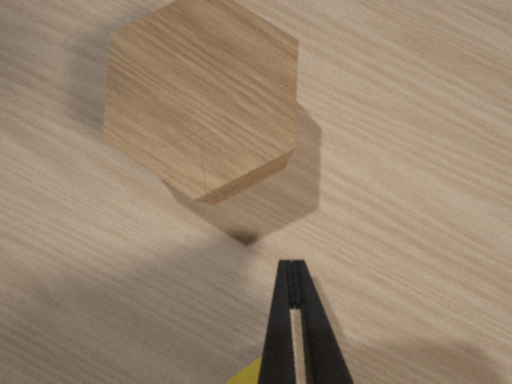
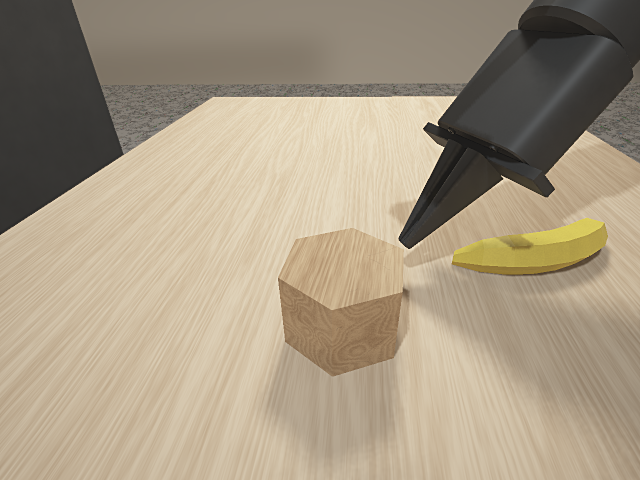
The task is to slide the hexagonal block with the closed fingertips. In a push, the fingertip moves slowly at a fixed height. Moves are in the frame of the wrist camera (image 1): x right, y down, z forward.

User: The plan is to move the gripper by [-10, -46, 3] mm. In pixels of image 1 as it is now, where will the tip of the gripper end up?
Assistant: [262, 131]

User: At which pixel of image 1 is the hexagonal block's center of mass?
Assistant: [211, 111]

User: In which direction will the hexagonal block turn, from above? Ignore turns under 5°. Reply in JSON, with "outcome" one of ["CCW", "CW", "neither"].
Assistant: {"outcome": "CCW"}
